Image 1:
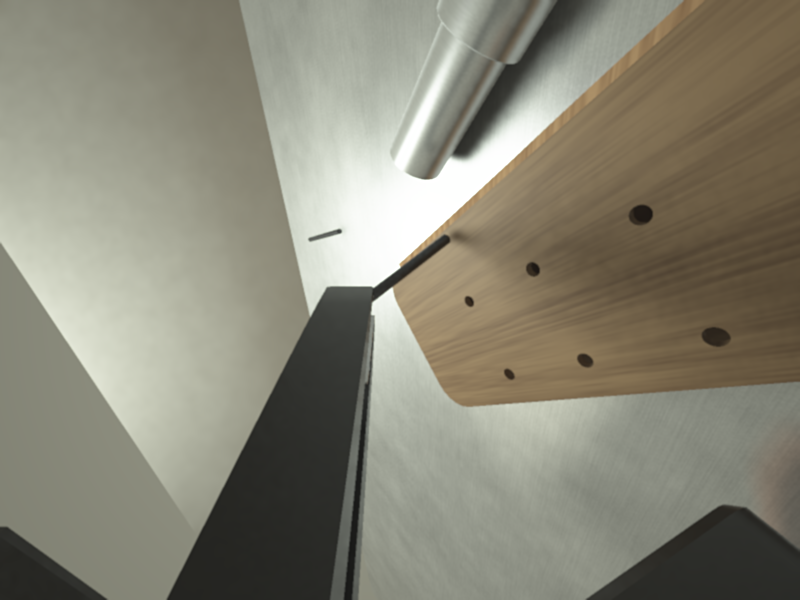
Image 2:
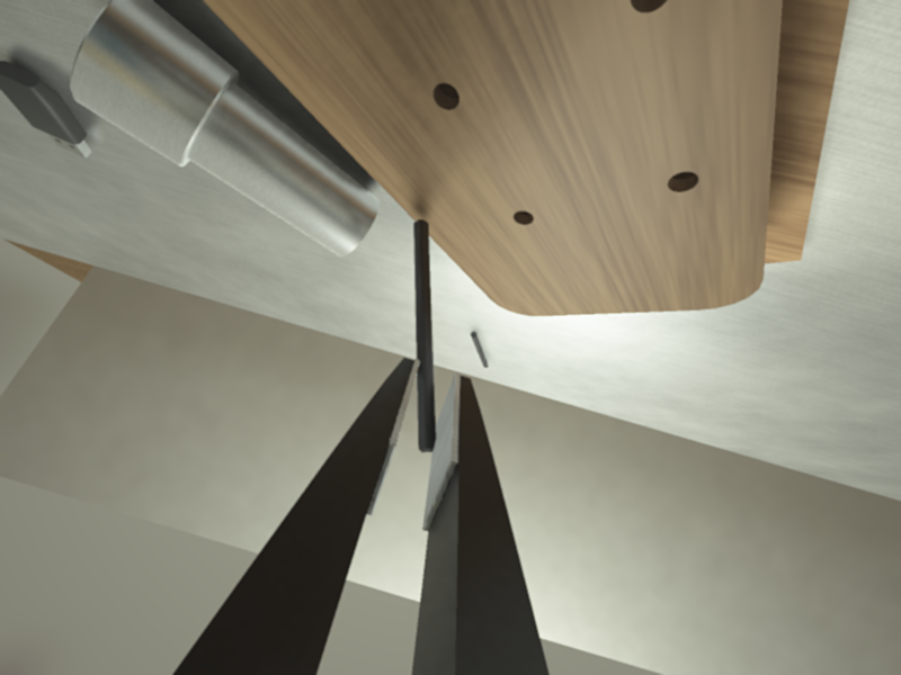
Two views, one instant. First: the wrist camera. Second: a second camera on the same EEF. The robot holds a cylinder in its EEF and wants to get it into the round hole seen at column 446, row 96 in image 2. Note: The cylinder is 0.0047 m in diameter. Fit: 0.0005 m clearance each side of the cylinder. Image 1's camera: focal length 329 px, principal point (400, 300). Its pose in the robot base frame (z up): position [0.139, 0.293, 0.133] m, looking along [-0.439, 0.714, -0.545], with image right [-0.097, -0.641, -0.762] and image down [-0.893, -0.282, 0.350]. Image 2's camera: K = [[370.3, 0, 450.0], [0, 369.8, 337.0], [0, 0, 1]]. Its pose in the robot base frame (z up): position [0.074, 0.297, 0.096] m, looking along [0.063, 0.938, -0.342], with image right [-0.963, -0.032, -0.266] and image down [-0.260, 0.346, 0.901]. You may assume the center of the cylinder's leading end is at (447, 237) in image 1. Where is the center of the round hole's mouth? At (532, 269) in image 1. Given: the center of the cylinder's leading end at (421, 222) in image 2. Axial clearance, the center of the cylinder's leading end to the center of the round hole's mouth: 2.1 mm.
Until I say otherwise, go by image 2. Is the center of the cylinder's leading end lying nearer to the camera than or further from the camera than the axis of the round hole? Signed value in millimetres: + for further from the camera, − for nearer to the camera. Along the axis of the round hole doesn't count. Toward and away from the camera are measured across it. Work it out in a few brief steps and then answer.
Image 2: tip at (421, 222), round hole at (446, 96)
Image 1: tip at (447, 237), round hole at (532, 269)
Let g be the gap along the axis, d the offset away from image 2's camera, and s the offset to the right in image 2
s ≈ 4.9 mm
In image 2 it looks 31.9 mm out along the axis: 0.63 g + 0.77 d - 0.03 s = 31.9
In image 1 it looks -30.0 mm across the axis (down is positive): -0.83 d + 0.56 s = -30.0
Solving: g = 2.7 mm, d = 39.5 mm
Final answer: +39.5
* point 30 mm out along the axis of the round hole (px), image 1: (481, 298)
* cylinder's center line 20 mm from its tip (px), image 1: (414, 263)
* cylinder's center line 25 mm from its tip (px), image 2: (423, 299)
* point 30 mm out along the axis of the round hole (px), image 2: (399, 213)
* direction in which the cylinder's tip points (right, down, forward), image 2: [-0.05, -0.96, 0.28]
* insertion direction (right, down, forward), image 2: [0.27, -0.90, 0.34]
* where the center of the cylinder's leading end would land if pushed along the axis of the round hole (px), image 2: (423, 216)
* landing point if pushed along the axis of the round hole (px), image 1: (451, 236)
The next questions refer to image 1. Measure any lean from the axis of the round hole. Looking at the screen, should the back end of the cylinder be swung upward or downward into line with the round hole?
upward
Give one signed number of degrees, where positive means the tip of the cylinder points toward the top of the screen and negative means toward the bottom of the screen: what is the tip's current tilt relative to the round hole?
14
